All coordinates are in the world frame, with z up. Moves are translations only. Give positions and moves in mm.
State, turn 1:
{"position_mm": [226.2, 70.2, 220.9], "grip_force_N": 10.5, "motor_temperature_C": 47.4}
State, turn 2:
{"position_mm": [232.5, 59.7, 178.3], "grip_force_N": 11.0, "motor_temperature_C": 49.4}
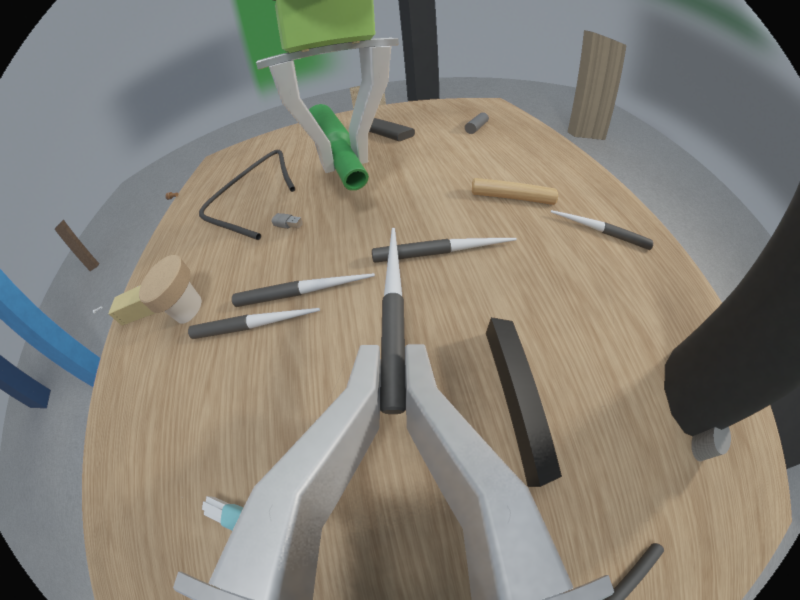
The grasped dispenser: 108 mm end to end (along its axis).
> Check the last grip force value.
11.0 N
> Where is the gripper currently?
[232.5, 59.7, 178.3]
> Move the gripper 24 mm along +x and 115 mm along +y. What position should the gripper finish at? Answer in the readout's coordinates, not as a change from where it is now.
[256.5, 174.7, 178.3]
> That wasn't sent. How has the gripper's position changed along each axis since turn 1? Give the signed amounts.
[6.3, -10.5, -42.6]
